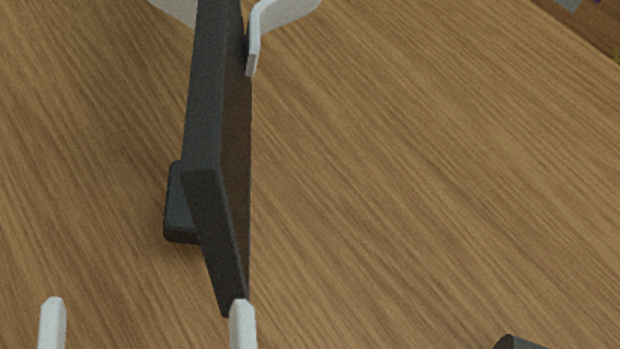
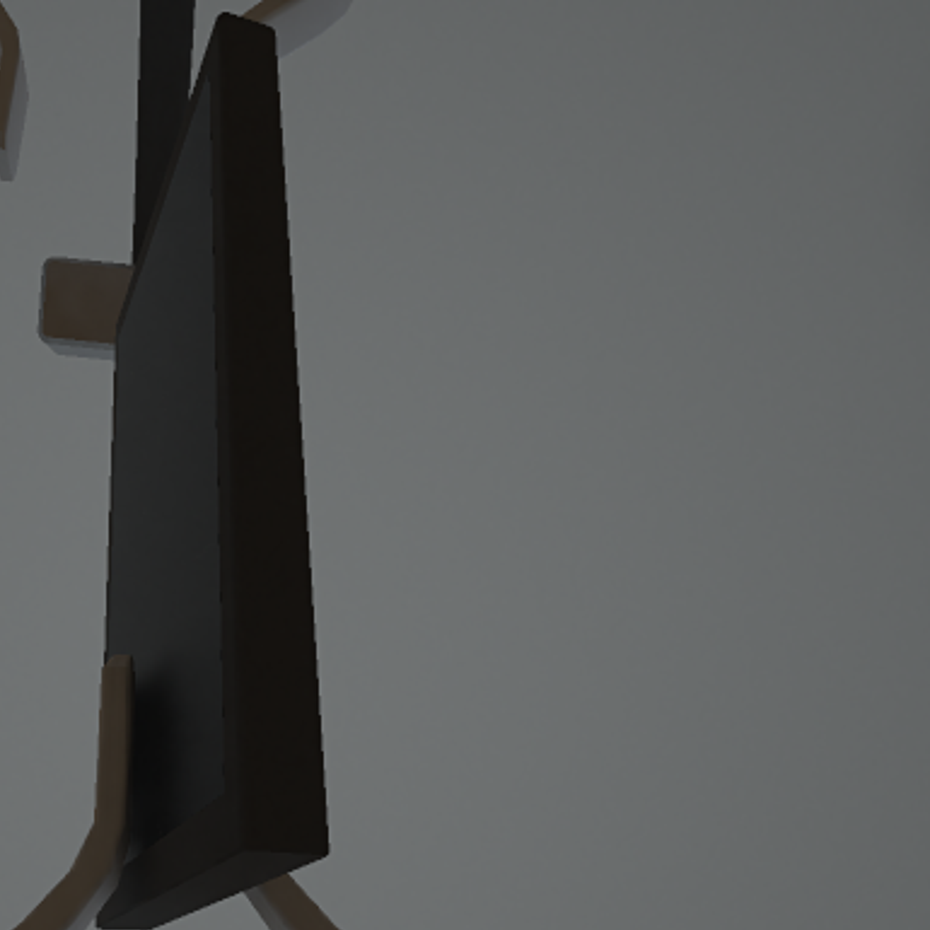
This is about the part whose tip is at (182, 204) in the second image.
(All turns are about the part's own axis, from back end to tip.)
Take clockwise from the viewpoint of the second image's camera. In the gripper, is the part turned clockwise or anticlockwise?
clockwise

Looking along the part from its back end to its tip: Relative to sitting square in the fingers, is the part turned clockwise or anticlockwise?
clockwise

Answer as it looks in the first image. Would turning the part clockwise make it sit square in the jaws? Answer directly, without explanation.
yes

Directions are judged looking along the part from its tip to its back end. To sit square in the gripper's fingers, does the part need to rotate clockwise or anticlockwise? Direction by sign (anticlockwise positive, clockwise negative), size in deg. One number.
-17

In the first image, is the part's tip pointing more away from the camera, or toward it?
toward
